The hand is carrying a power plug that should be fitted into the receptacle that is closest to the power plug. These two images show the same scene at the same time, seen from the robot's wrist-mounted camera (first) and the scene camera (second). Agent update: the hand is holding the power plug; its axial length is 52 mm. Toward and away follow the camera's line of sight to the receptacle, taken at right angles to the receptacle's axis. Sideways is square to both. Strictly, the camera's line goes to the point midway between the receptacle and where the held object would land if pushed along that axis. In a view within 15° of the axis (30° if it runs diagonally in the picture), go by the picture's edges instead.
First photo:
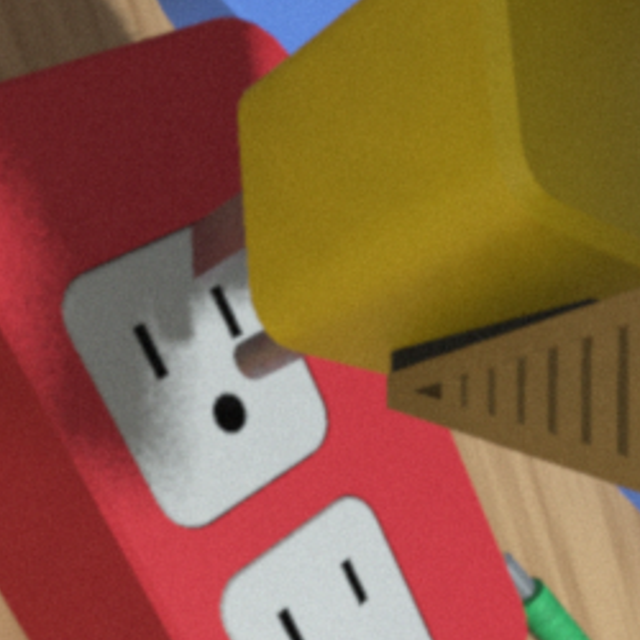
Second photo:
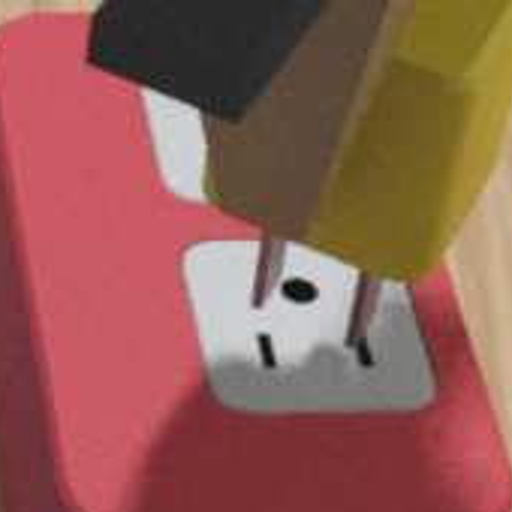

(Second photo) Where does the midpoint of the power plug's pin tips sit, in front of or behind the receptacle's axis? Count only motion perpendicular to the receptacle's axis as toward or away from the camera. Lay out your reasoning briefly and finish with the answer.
The second photo: tip at (329, 284), receptacle at (307, 322)
The first photo: tip at (244, 312), receptacle at (208, 370)
Let g be the gap along the axis, d the offset away from the second photo's camera, and s the offset to the right in the second photo
s ≈ 1.6 mm
In the second photo it looks 5.1 mm out along the axis: 0.75 g + 0.67 d = 5.1
In the first photo it looks -5.0 mm across the axis (down is positive): 0.98 d - 0.18 s = -5.0
Solving: g = 11.1 mm, d = -4.8 mm
Answer: In front

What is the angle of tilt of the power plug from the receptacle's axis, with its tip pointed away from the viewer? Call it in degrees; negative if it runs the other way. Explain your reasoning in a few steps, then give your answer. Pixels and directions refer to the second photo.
Tip at (329, 284)
20 mm back along its center line: (350, 173)
If it were straight, that would be at (360, 158)
The difference has a component of 14.6 px toward the viewer
At about 5.38 px/mm, that's 14.6 / 5.38 = 2.7 mm
Its rear end leans asin(2.7 / 20) = 8° that way, so its tip points away from the viewer
Answer: 8

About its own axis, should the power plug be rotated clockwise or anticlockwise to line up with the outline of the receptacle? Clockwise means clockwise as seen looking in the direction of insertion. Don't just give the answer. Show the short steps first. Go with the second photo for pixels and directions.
Across its tip, its midline runs from (277, 263) to (381, 306)
Matched to the receptacle, that would run from (273, 288) to (384, 281)
So it's rolled about 34° clockwise
Answer: Anticlockwise

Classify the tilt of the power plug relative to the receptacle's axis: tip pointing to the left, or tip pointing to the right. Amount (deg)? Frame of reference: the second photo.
Right, 2°
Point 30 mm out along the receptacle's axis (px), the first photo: (372, 321)
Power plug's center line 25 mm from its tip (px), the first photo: (393, 227)
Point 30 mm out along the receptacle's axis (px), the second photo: (351, 138)
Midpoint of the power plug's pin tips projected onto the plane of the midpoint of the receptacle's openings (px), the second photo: (313, 349)
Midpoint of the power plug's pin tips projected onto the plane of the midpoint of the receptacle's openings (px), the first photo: (191, 331)
